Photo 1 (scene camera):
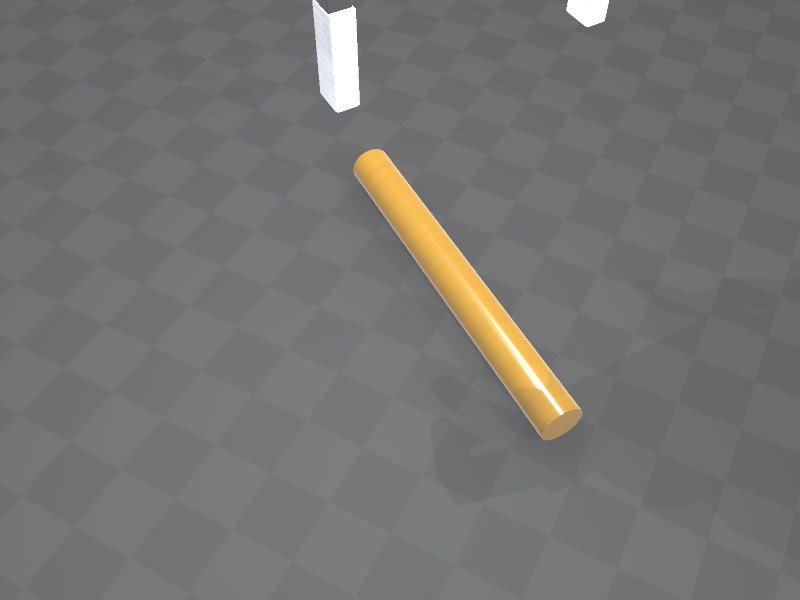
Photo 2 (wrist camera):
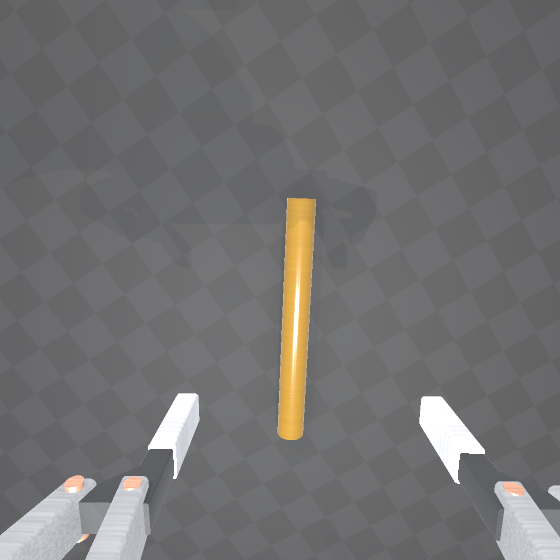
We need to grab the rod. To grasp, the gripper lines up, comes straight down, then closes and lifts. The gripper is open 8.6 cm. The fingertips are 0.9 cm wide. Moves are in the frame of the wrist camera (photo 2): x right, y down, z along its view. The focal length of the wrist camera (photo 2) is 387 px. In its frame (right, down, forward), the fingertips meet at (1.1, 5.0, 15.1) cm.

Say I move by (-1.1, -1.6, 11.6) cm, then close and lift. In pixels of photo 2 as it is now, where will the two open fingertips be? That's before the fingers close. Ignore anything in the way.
(218, 328) and (342, 329)

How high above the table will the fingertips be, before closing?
0.7 cm

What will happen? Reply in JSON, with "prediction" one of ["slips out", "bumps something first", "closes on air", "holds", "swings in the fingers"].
{"prediction": "holds"}

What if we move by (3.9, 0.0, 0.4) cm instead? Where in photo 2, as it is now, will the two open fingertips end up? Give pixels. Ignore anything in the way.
(298, 404) and (513, 406)

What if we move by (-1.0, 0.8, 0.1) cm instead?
(173, 426) and (393, 429)

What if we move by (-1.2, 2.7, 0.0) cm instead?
(168, 476) and (388, 479)

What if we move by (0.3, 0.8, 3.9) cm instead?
(222, 396) and (397, 399)
